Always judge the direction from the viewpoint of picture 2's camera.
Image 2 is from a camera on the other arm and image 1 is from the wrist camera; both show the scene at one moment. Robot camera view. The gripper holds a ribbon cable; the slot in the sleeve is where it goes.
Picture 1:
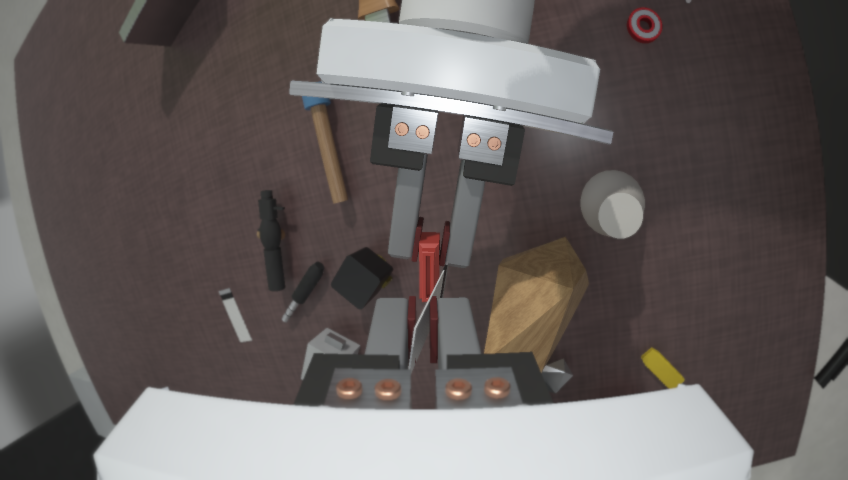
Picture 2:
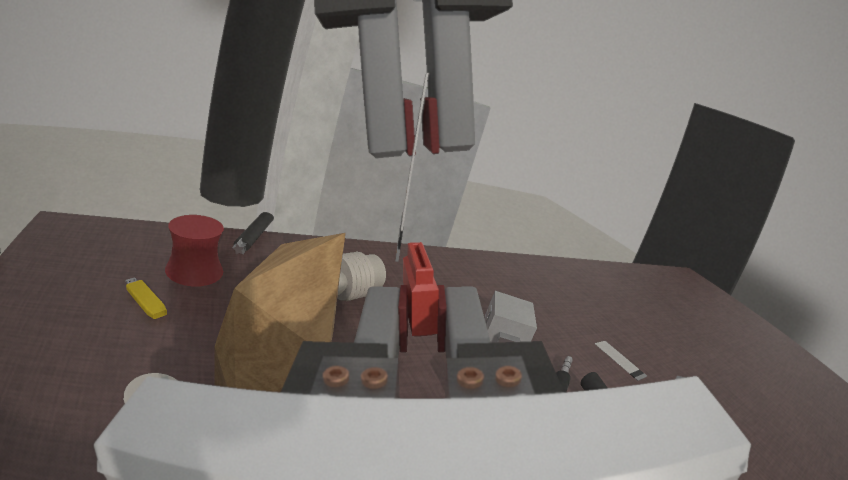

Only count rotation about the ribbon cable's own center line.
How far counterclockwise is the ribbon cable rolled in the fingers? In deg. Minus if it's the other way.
-8
